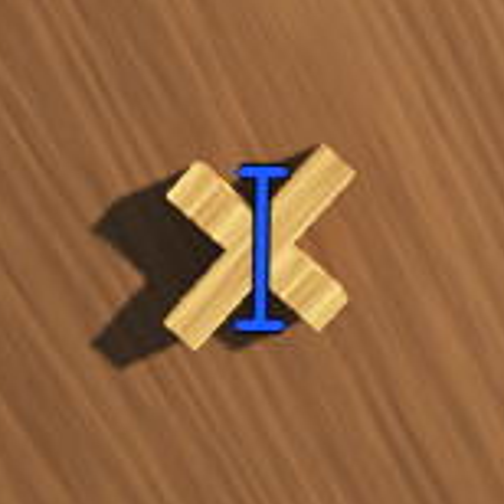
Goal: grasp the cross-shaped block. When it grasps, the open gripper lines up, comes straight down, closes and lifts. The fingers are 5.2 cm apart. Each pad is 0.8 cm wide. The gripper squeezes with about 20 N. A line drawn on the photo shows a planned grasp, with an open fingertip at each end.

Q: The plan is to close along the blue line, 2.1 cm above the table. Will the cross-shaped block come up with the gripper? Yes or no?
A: Yes
